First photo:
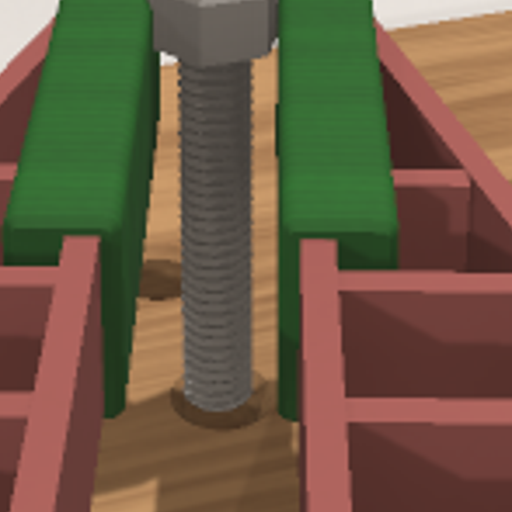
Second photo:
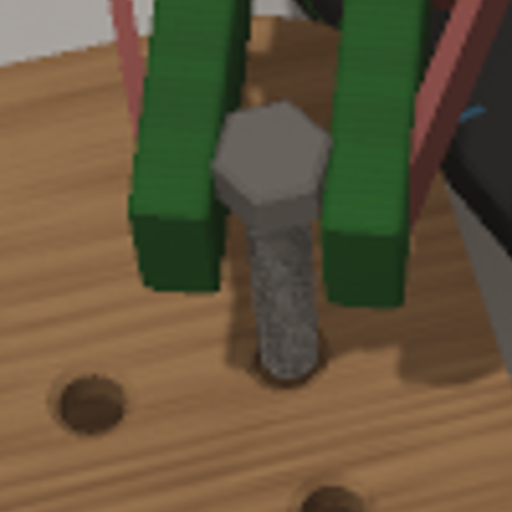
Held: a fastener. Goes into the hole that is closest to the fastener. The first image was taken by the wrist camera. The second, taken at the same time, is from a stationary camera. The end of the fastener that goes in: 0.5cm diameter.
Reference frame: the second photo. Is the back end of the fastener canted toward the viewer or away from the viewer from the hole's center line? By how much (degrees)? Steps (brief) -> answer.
Tip at (289, 352)
30 mm back along its center line: (272, 164)
If it were straight, that would be at (267, 138)
The difference has a component of 25.3 px toward the viewer
At about 11.48 px/mm, that's 25.3 / 11.48 = 2.2 mm
Its back end leans asin(2.2 / 30) = 4° that way, so its tip points away from the viewer
Answer: toward, 4 deg
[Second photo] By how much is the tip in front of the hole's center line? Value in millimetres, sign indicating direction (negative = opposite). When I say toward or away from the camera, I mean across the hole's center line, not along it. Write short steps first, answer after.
The second photo: tip at (289, 352), hole at (285, 354)
The first photo: tip at (217, 392), hole at (221, 395)
Let g be the gap along the axis, d the offset away from the second photo's camera, and s the offset to the right in the second photo
s ≈ 0.3 mm
In the second photo it looks 0.1 mm out along the axis: 0.52 g + 0.86 d = 0.1
In the first photo it looks 0.2 mm out along the axis: 0.77 g - 0.63 d - 0.11 s = 0.2
Solving: g = 0.3 mm, d = 0.0 mm
Answer: 0.0
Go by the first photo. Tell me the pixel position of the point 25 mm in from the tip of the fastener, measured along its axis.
(215, 72)
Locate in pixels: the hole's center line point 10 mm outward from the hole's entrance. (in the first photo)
(223, 279)
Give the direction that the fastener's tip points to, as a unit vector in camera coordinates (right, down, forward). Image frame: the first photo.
[0.01, 0.93, 0.37]
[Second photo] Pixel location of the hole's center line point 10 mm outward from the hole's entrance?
(279, 288)
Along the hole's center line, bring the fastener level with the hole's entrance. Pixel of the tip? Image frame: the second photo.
(289, 354)
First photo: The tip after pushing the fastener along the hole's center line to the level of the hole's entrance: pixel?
(217, 394)
